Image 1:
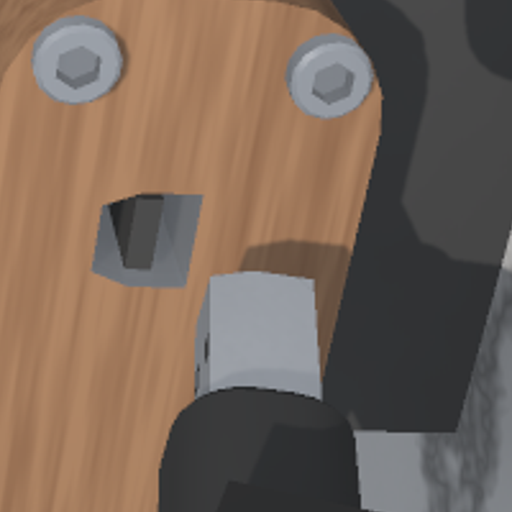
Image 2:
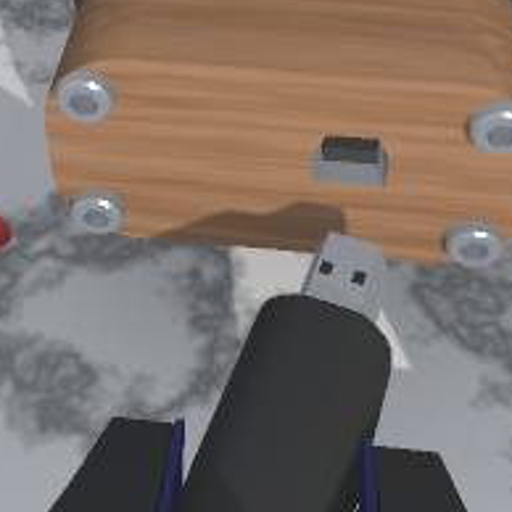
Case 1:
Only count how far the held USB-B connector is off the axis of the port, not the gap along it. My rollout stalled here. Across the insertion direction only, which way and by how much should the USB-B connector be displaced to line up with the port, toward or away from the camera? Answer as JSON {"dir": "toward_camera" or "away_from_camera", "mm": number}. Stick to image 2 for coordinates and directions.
{"dir": "toward_camera", "mm": 6.4}
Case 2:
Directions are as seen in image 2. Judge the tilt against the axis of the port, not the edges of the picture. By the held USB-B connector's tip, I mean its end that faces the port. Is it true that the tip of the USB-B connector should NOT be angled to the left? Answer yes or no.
no
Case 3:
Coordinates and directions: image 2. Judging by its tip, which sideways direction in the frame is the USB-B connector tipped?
Right
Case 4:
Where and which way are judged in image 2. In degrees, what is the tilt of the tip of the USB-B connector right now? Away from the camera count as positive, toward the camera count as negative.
+11°
